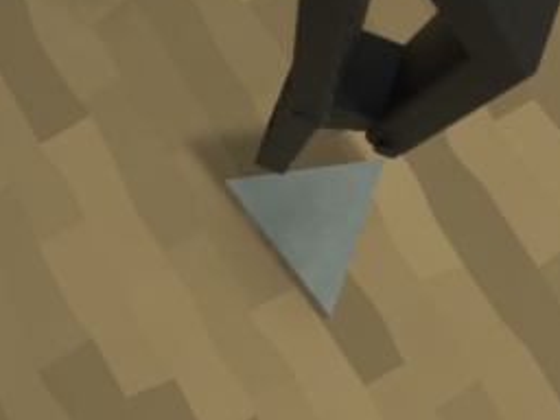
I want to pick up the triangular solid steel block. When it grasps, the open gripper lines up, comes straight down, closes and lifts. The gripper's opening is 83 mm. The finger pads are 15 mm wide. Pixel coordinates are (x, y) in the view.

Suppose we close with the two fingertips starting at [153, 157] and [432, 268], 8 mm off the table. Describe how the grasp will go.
It's held firmly, and lifts cleanly.
